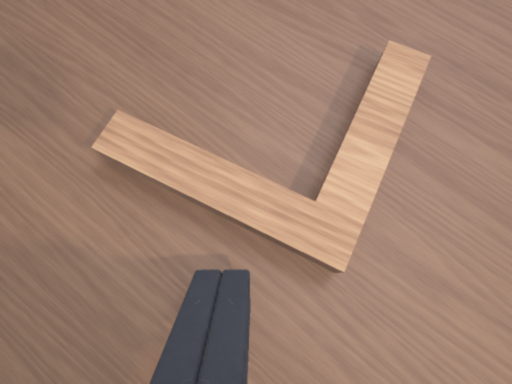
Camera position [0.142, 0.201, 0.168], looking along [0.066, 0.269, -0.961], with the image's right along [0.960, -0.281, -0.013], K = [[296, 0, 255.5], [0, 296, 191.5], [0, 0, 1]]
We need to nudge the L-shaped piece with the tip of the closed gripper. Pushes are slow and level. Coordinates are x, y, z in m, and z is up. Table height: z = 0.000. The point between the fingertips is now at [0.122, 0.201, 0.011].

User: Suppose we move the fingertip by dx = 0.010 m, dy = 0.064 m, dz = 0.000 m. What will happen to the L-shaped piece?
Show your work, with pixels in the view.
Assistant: The push goes from [223, 289] to [211, 170].
In the view, it goes mostly up.
The center of mass is at [289, 163].
The push's line passes left of the center of mass.
Pushing up, left of the center of mass, turns it clockwise.
Answer: It slides, and turns clockwise by about 20° (seen from above).

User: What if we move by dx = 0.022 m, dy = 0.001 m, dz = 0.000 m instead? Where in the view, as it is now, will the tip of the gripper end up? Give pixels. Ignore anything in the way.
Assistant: [263, 275]
